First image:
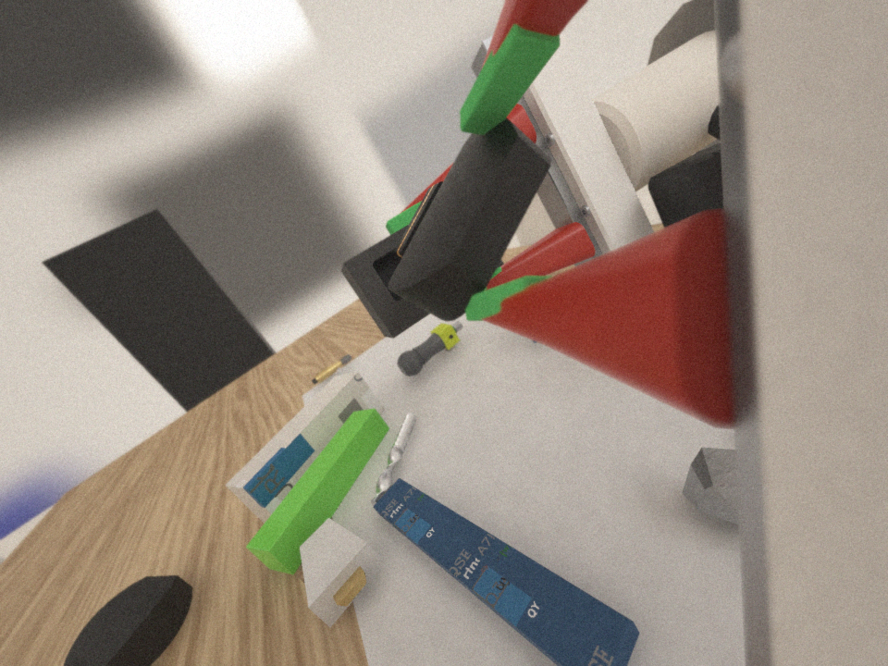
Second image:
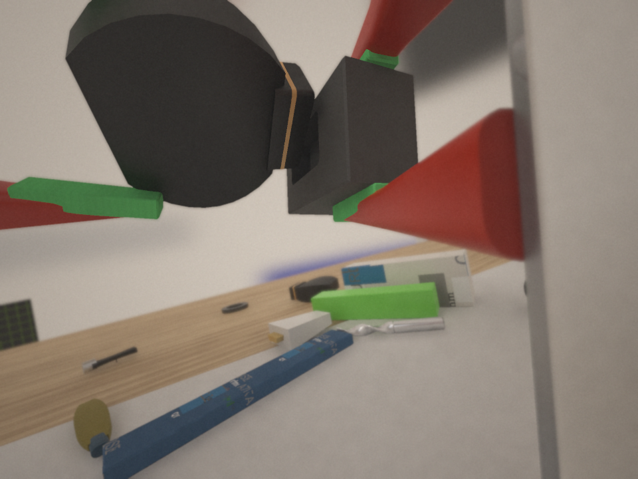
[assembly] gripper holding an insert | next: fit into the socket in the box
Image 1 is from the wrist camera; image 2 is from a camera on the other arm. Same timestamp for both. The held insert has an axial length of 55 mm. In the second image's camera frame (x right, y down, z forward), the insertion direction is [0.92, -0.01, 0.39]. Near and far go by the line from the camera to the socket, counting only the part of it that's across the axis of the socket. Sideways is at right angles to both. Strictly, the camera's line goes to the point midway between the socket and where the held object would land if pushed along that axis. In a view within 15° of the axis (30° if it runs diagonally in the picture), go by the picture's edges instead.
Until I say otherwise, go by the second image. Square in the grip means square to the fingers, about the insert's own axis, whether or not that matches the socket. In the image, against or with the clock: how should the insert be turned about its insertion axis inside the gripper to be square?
against the clock

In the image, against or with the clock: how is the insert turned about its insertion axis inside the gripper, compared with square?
with the clock

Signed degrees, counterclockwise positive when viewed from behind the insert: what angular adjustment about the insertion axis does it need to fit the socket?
-29.2

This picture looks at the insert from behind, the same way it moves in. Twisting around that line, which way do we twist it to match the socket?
Clockwise.

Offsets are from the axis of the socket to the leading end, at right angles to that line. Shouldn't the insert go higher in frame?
No

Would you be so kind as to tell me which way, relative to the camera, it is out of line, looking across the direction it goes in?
Toward the camera

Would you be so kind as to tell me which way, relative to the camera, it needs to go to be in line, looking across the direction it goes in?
Away from the camera
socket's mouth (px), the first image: [415, 262]
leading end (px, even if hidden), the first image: [428, 232]
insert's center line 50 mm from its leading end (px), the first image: [492, 215]
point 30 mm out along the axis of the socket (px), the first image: [438, 247]
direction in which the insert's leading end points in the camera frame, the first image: [-0.37, -0.16, 0.91]
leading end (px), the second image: [298, 120]
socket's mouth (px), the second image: [303, 152]
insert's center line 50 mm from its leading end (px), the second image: [124, 120]
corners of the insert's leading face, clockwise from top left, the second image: [298, 64], [315, 94], [298, 167], [286, 139]
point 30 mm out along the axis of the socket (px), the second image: [218, 142]
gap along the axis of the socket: 0.0046 m
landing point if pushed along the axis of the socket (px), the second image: [311, 122]
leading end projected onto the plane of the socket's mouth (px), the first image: [425, 235]
